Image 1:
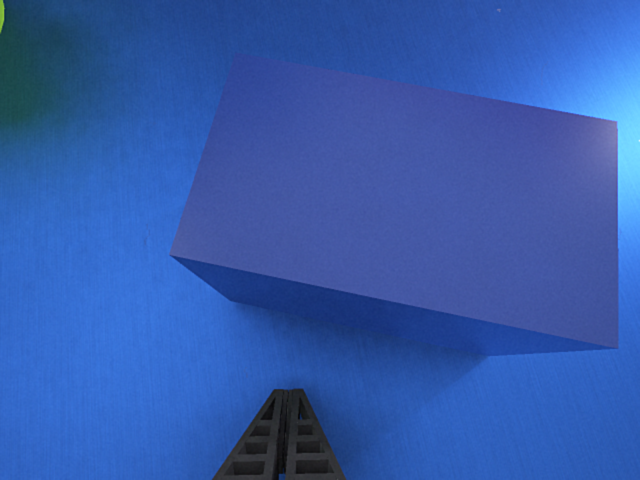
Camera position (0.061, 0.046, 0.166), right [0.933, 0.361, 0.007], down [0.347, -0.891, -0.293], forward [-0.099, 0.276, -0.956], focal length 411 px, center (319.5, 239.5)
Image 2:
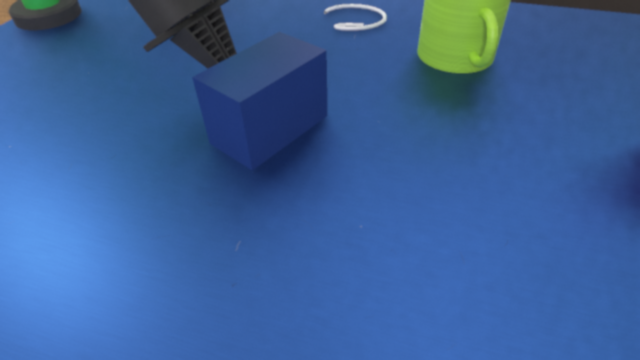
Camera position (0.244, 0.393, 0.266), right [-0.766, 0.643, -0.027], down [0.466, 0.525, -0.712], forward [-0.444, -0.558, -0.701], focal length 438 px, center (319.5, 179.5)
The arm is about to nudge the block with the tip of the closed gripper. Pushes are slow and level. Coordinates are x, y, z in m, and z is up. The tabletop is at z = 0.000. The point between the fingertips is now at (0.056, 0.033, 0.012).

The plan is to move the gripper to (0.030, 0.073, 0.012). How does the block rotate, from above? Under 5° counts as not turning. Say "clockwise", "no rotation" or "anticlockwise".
clockwise

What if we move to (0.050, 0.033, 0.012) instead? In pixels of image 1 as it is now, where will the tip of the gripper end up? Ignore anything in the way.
(273, 388)
